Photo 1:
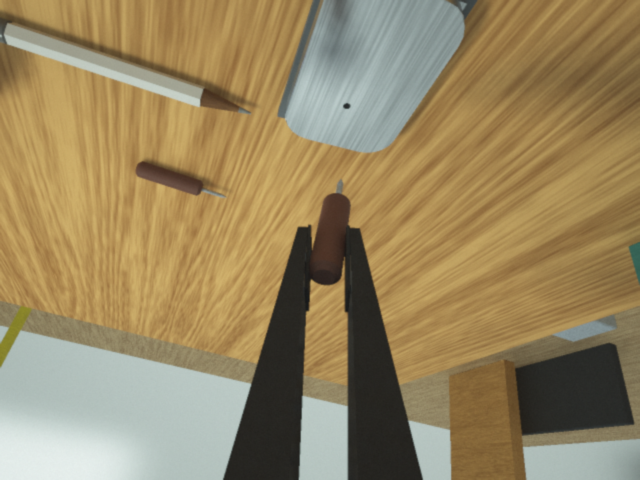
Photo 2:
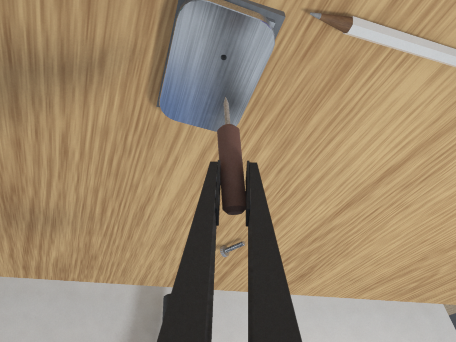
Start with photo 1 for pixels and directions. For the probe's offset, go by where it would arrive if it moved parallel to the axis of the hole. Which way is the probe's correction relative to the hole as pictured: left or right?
Right

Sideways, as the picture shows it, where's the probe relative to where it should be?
Too far left

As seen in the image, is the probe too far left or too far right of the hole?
Too far left

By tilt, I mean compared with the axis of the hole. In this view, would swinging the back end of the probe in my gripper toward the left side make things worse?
Yes

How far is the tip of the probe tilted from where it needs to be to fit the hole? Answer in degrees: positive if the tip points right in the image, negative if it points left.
+4.8°

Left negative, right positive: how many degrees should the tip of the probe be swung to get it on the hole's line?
-4.8°

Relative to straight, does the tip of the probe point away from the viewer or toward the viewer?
away

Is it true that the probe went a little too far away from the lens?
Yes

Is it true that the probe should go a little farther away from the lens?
No

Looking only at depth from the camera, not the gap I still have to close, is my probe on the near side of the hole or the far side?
It's on the far side.
